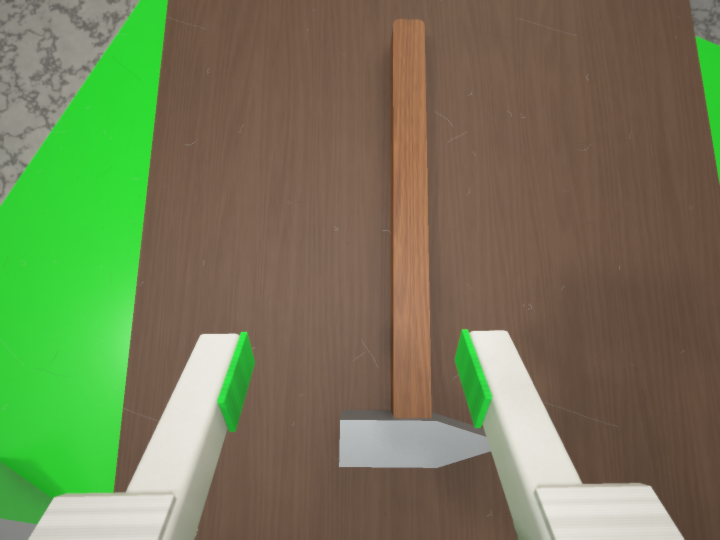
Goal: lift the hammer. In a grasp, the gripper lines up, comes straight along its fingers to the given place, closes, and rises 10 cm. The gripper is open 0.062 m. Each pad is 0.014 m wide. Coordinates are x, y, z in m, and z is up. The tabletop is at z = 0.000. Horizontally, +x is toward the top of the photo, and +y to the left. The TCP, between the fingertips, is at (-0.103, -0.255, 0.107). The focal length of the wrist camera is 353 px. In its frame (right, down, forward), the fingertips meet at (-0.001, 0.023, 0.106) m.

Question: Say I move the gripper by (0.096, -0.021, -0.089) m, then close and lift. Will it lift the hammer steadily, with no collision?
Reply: No.

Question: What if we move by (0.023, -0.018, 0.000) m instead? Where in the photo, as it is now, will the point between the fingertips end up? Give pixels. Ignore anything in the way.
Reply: (412, 271)

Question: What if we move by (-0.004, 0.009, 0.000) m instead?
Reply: (326, 359)

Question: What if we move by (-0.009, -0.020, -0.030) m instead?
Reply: (406, 367)

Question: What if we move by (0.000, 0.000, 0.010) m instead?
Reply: (355, 348)

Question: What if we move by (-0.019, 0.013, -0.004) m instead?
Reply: (311, 407)

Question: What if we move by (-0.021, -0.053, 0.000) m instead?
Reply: (534, 419)

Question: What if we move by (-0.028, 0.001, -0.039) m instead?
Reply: (351, 412)

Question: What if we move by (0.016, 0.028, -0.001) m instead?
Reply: (263, 292)
